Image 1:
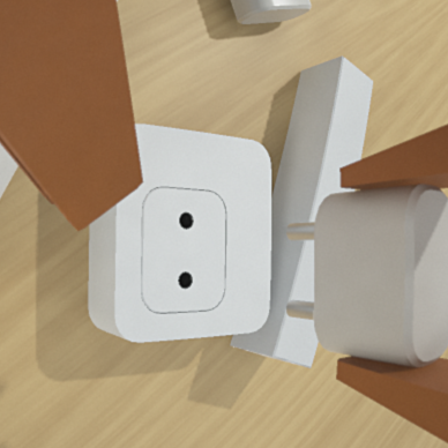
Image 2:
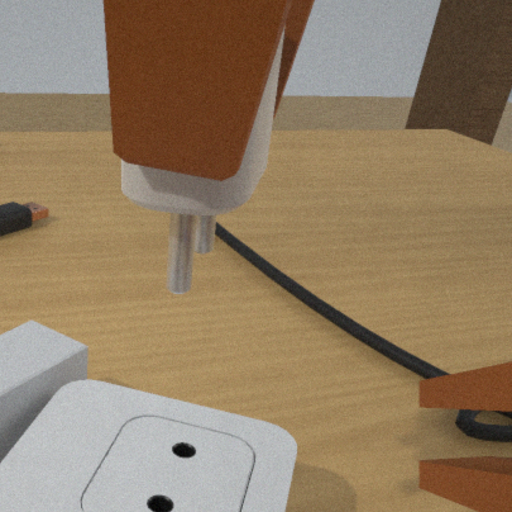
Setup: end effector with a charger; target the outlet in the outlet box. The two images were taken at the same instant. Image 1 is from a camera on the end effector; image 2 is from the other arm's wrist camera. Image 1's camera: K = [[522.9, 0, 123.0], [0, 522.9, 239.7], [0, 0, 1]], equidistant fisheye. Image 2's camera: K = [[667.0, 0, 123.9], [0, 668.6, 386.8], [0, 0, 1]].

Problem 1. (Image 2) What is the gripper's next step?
Swing the charger's back end 3 degrees right, pivoting on its tip. Shift the charger 1.8 mm right and 4.8 mm closer to the camera. Then guide it straight in.
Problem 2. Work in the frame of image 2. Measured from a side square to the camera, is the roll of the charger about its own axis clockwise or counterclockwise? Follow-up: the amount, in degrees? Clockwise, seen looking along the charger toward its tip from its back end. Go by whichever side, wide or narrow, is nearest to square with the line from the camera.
clockwise, 11 degrees
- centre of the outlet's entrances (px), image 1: [186, 250]
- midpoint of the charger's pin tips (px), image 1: [291, 270]
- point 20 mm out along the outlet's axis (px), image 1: [222, 251]
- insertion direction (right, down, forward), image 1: [-0.42, 0.01, 0.91]
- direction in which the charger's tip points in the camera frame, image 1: [-0.46, 0.01, 0.89]
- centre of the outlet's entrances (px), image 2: [172, 475]
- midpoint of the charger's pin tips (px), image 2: [191, 269]
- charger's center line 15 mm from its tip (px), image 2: [197, 187]
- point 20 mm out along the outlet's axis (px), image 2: [183, 399]
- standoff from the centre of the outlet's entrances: 45.9 mm
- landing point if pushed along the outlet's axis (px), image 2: [166, 460]
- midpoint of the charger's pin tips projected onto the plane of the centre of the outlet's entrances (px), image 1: [192, 264]
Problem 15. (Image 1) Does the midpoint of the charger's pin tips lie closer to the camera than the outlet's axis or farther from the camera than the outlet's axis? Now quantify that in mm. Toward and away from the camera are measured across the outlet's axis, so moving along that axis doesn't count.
farther, 2.8 mm
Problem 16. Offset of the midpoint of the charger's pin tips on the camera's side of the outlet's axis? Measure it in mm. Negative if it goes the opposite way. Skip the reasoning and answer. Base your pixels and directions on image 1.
-2.8
